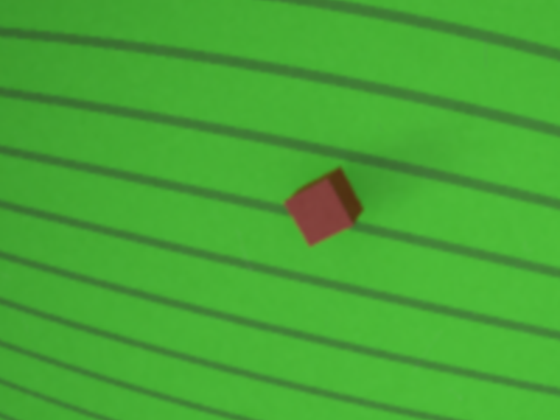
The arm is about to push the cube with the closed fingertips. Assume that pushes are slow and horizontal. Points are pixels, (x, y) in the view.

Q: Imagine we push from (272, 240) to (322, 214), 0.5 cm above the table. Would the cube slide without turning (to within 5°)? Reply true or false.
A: false
